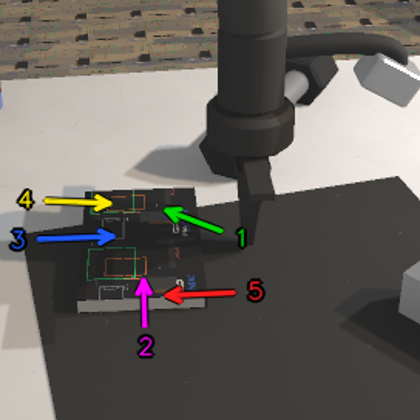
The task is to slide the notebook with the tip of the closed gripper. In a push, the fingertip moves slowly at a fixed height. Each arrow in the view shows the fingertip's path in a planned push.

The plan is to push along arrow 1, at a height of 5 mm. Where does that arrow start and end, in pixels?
From (220, 230) to (166, 210)

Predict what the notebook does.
It slides, and turns counterclockwise by about 20° (seen from above).
